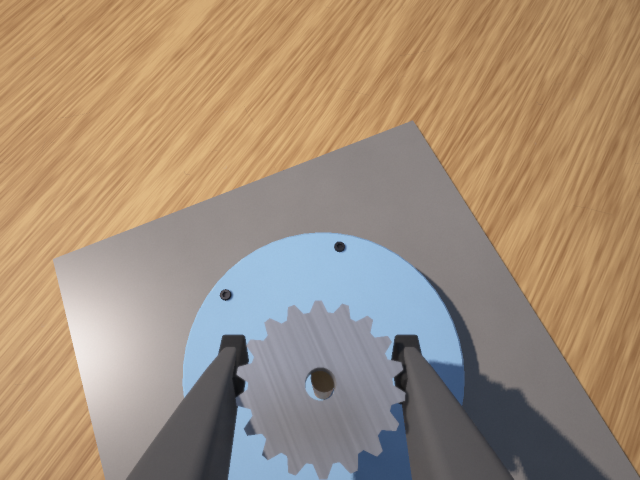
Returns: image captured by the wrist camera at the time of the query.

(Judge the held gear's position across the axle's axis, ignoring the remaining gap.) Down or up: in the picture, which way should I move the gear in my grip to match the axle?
up
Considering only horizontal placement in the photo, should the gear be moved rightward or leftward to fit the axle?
It should be moved rightward.
